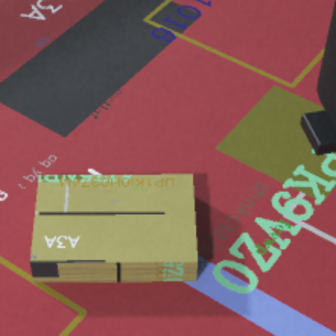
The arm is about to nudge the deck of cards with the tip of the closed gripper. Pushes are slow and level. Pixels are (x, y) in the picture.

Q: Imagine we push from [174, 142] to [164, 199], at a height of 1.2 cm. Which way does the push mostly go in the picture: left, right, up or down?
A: down

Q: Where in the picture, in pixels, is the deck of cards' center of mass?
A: [115, 226]

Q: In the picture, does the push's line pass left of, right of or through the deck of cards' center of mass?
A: Right of it

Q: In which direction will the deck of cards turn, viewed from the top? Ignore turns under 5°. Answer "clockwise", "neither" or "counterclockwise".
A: clockwise
